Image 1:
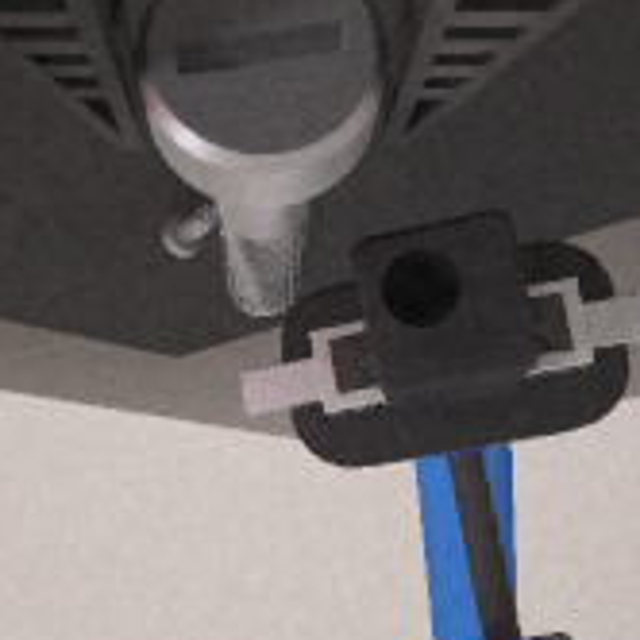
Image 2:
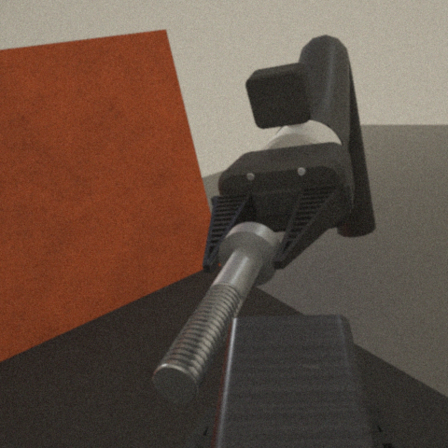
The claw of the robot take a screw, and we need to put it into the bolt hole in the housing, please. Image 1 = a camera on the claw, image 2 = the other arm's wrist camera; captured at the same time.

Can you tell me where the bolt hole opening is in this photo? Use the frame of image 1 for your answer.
[420, 287]

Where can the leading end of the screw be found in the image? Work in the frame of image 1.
[263, 282]

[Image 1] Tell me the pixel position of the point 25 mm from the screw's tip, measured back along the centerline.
[262, 244]

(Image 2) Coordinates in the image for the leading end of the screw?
[174, 385]

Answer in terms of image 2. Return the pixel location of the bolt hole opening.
[277, 368]

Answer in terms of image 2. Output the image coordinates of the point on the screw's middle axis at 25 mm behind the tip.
[203, 334]

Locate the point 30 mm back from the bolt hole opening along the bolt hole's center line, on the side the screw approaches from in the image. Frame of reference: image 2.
[277, 304]

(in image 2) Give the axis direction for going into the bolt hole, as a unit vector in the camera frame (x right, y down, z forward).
[0.00, 0.37, -0.93]

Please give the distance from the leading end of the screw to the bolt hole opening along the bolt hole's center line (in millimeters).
2

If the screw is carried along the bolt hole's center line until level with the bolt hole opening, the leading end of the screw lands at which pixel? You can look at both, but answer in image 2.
[172, 390]

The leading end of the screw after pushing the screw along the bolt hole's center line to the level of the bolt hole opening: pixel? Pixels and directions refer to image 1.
[264, 284]

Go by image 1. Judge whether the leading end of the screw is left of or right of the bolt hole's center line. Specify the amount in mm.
34 mm left

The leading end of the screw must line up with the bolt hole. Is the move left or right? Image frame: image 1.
Right

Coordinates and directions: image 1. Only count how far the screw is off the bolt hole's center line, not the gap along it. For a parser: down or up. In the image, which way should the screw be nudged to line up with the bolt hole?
down

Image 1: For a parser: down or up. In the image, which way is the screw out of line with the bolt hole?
up

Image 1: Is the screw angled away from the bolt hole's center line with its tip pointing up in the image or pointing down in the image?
Down
